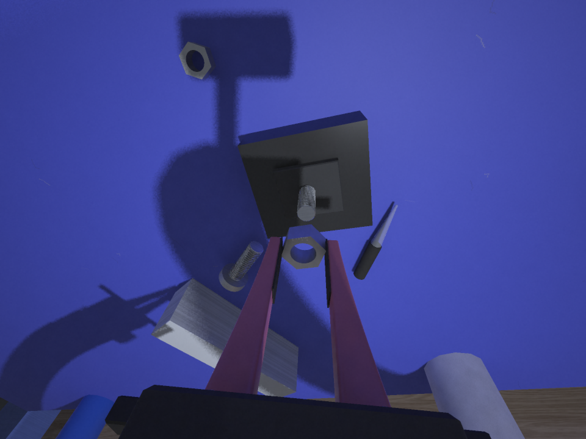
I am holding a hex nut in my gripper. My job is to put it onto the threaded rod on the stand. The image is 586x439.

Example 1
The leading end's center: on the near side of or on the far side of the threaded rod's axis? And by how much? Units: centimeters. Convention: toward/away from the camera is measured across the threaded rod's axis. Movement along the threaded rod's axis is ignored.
Near side, 0.42 cm
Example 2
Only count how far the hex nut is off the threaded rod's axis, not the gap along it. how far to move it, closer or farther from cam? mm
farther, 4.2 mm
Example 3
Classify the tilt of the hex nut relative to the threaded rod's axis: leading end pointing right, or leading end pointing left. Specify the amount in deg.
Right, 1 deg
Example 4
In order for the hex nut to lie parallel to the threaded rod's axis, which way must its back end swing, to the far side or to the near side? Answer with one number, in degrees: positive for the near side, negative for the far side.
0
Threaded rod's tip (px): (306, 213)
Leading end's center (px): (304, 240)
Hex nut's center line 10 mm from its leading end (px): (303, 253)
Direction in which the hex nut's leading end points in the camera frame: [0.10, -0.54, 0.84]
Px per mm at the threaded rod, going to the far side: 1.3
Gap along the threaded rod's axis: 3.27 cm
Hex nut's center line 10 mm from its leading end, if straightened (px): (303, 253)
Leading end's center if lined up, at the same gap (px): (304, 246)
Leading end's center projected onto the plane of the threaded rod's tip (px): (305, 208)
